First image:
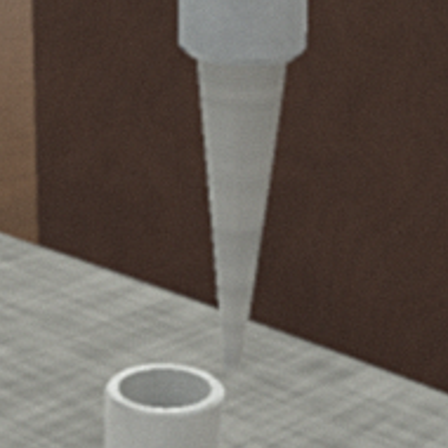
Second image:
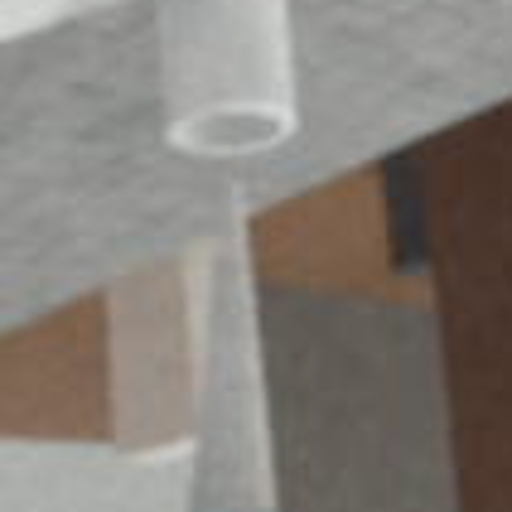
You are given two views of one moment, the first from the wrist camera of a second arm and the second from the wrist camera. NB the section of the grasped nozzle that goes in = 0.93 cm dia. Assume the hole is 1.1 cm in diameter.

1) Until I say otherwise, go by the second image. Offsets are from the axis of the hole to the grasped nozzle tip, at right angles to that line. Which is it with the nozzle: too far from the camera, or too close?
Too far from the camera, 7.7 mm.
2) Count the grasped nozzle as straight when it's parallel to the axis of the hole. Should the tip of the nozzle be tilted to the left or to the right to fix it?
The tip should be tilted to the left.
